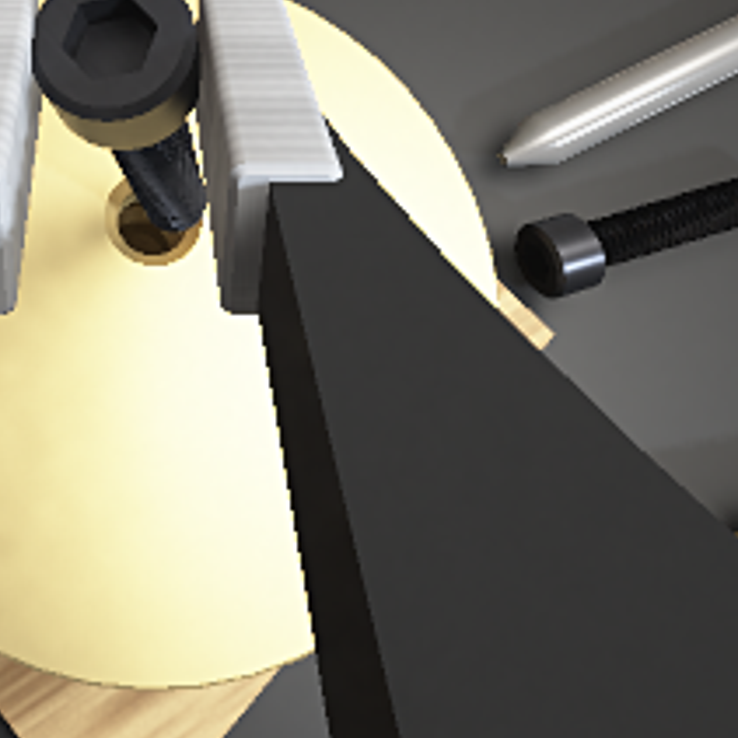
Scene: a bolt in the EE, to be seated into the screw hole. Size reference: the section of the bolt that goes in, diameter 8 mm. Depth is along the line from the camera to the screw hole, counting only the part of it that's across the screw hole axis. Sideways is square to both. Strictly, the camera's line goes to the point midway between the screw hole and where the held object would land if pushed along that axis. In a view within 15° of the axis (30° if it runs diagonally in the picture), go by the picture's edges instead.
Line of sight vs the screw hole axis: 17°
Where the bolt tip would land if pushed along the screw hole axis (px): [172, 208]
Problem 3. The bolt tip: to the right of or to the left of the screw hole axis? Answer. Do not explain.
Right
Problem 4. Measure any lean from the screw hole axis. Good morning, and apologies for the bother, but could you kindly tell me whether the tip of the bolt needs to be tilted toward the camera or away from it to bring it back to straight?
Toward
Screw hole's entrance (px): [153, 217]
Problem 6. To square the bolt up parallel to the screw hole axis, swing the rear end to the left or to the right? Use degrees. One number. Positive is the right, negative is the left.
11
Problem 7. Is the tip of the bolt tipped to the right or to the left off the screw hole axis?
Right
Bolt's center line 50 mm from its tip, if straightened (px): [264, 9]
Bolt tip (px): [175, 201]
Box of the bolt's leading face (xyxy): [144, 171, 206, 232]
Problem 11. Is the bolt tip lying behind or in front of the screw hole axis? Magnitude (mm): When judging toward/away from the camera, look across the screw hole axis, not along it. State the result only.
Behind, 2.0 mm
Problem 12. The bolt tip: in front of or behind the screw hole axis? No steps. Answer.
Behind
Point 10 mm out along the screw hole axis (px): [163, 193]
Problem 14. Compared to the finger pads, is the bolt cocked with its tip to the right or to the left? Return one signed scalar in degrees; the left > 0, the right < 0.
-8
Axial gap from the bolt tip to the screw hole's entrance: 3.0 mm
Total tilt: 13°
